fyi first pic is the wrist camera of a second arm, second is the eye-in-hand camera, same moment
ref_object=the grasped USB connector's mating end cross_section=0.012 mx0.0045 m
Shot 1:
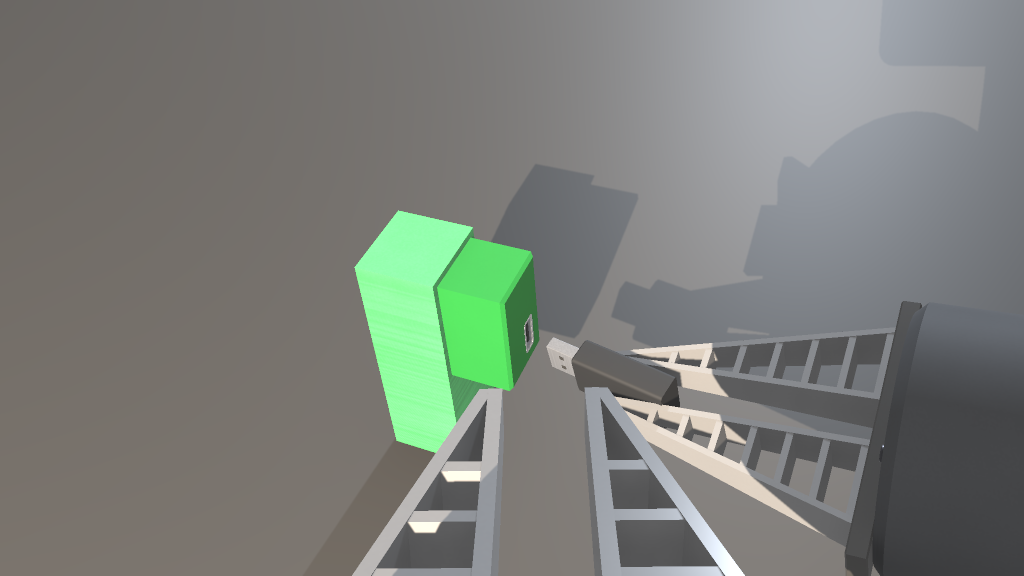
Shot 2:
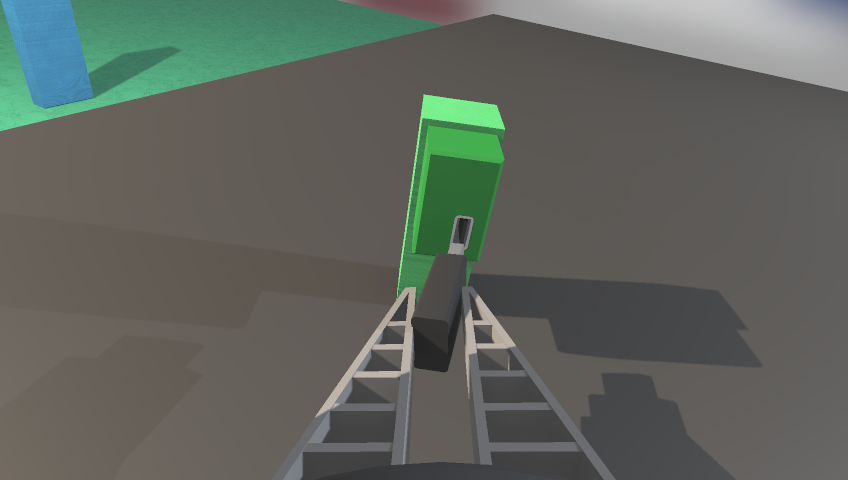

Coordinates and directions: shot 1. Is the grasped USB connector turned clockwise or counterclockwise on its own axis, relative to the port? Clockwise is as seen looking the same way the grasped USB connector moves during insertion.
Counterclockwise
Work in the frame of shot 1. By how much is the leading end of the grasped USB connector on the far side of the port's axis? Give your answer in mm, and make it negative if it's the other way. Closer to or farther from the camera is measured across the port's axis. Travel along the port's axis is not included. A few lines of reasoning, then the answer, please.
Shot 1: tip at (552, 351), port at (529, 333)
Shot 2: tip at (457, 258), port at (461, 233)
Let g be the gap along the axis, d the offset away from shot 1's camera, and s the offset downward in shot 1
s ≈ 4.0 mm
In shot 1 it looks 9.2 mm out along the axis: 0.95 g + 0.31 d = 9.2
In shot 2 it looks 8.6 mm out along the axis: 0.54 g + 0.76 d + 0.37 s = 8.6
Solving: g = 8.6 mm, d = 3.2 mm
So: 3.2
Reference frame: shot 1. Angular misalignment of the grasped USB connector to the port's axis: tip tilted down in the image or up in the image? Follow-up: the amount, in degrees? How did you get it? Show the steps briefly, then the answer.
Tip at (552, 351)
30 mm back along its center line: (628, 385)
If it were straight, that would be at (636, 373)
The difference has a component of 12.6 px down in the image
At about 3.05 px/mm, that's 12.6 / 3.05 = 4.1 mm
Its rear end leans asin(4.1 / 30) = 8° that way, so its tip points up in the image
So: Up, 8 degrees
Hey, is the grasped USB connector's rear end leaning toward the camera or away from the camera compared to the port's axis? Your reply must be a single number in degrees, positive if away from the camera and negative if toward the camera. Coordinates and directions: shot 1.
-10
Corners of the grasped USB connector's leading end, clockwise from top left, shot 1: (552, 336), (558, 357), (551, 366), (545, 346)
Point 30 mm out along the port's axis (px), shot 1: (612, 355)
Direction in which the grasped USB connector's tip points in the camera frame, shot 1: [-0.81, -0.33, 0.49]
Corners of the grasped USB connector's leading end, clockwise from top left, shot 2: (451, 242), (464, 243), (463, 273), (450, 271)
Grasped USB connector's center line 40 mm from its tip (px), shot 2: (434, 332)
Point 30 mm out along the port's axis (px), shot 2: (466, 285)
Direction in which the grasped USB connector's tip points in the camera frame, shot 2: [0.22, -0.48, 0.85]
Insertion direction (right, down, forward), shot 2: [0.02, -0.55, 0.83]
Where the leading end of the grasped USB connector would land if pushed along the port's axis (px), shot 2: (456, 244)
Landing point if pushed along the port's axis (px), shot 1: (528, 345)
